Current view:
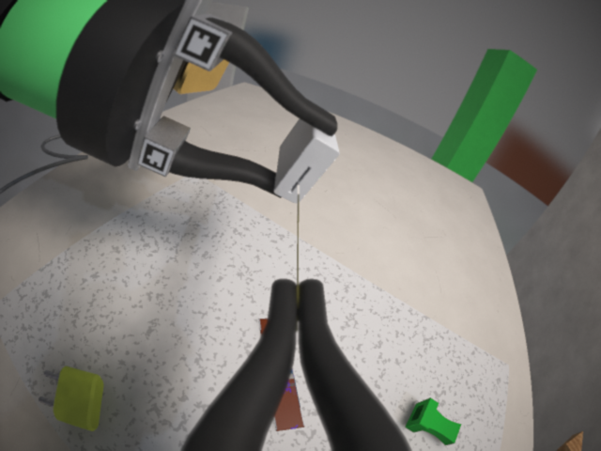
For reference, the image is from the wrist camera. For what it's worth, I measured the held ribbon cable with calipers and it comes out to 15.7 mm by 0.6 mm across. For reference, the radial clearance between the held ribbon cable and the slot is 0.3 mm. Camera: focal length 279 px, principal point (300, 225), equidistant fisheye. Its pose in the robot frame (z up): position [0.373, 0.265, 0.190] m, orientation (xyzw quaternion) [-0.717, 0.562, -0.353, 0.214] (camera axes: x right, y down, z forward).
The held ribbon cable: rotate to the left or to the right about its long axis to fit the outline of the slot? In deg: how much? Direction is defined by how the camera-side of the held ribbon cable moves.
31° right
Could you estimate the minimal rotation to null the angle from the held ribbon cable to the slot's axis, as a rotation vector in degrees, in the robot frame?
[0, 0, 0]
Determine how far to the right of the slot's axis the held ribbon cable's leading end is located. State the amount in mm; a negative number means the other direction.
-0.6
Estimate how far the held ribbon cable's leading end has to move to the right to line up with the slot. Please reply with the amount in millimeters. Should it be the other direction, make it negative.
0.6
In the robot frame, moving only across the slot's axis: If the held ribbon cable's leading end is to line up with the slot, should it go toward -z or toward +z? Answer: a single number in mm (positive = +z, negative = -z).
1.7
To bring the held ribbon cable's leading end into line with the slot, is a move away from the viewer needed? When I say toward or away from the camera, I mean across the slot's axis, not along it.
No
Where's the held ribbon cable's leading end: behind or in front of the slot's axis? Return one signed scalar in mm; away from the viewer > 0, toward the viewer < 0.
1.6
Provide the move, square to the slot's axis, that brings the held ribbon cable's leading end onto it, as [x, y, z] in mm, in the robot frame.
[0.0, -0.2, 1.7]
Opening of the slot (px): (299, 180)
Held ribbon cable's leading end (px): (298, 194)
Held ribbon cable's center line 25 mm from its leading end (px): (297, 235)
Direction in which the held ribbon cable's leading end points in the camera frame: [0.00, -0.69, 0.72]
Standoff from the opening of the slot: 8.4 mm
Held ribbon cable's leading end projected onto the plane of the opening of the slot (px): (298, 183)
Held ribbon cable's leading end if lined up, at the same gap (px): (299, 191)
